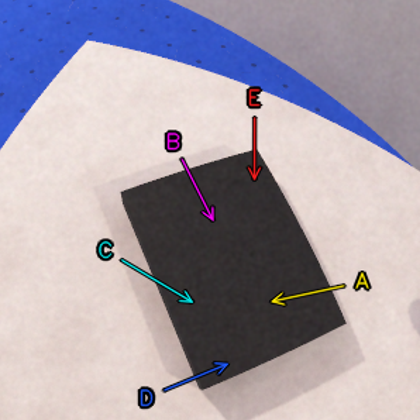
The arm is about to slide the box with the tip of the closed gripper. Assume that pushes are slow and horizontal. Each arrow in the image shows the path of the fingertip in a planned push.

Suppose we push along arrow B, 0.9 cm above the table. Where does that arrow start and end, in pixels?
From [181, 159] to [212, 219]

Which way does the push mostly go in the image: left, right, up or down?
down

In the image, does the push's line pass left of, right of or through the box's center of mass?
Through it

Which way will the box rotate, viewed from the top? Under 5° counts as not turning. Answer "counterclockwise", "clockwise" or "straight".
straight
